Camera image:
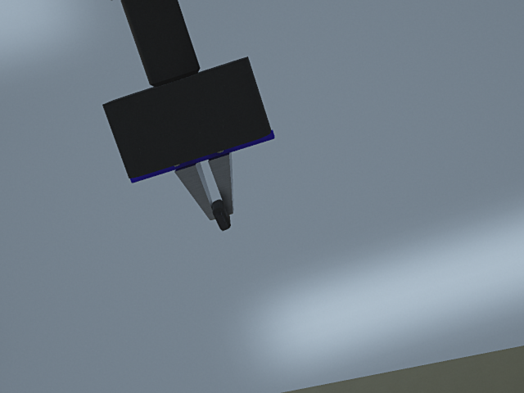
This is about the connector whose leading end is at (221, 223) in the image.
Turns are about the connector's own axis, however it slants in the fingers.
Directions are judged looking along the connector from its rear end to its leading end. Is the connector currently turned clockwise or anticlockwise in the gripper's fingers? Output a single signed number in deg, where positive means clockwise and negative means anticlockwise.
+6.4
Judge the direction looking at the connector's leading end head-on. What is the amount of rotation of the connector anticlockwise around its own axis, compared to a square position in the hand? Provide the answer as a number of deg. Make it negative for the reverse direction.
+6.4
